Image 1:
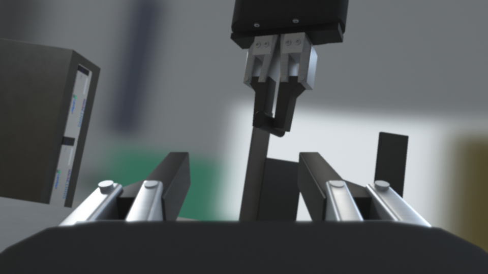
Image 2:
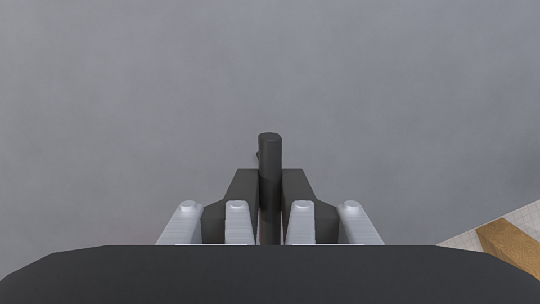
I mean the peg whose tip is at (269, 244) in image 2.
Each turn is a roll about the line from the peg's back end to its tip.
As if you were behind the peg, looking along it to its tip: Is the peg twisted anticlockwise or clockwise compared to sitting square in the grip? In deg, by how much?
anticlockwise, 9 deg
